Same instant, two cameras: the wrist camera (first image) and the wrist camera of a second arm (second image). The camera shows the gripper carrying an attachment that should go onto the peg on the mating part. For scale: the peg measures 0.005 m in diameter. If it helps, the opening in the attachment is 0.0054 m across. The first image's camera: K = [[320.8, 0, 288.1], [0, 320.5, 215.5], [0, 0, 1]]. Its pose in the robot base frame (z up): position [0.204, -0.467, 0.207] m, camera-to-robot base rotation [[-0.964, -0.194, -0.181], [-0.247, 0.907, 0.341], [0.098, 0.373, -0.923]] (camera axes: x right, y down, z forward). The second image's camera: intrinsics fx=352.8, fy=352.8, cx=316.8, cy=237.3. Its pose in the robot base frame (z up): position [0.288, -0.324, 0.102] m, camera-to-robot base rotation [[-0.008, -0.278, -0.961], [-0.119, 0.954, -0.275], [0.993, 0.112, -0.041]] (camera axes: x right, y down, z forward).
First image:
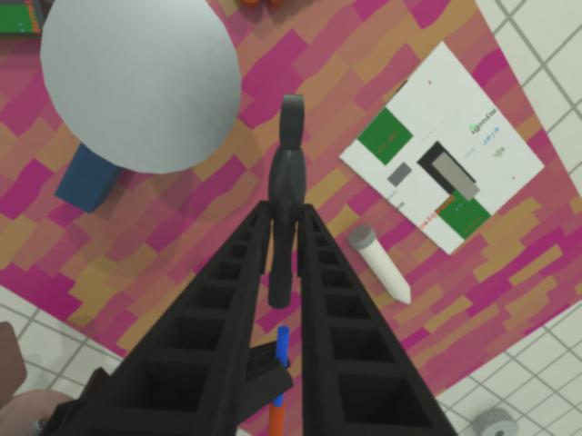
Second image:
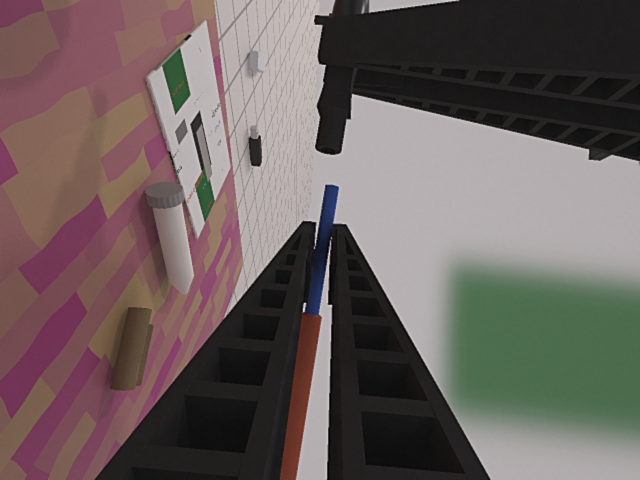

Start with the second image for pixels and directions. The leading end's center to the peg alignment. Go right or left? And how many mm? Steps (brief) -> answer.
Leading end at [328, 150], peg at [332, 186]
Gap along the axis ≈ 12.0 mm
Pushed straight on, it lands at [322, 183]
Its miss has a component of 10.0 px left
Scale that way ≈ 2.85 px/mm
Offset = 10.0 / 2.85 = 3.5 mm
So: 3.5 mm right

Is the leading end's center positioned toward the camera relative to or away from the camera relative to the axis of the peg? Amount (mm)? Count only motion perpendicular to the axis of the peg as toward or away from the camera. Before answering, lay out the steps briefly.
The second image: leading end at [328, 150], peg at [332, 186]
The first image: leading end at [279, 301], peg at [283, 329]
Let g be the gap along the axis, d the offset away from the second image's camera, and s the offset to the right in the second image
s ≈ -3.5 mm
In the second image it looks 12.2 mm out along the axis: 0.97 g - 0.24 d = 12.2
In the first image it looks -2.8 mm across the axis (right is positive): 0.98 d + 0.18 s = -2.8
Solving: g = 12.0 mm, d = -2.2 mm
So: 2.2 mm toward
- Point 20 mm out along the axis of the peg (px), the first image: [286, 291]
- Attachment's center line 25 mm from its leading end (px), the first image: [282, 249]
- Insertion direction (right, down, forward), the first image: [-0.07, 0.91, 0.41]
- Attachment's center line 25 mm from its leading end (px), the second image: [339, 83]
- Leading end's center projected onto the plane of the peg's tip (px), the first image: [277, 324]
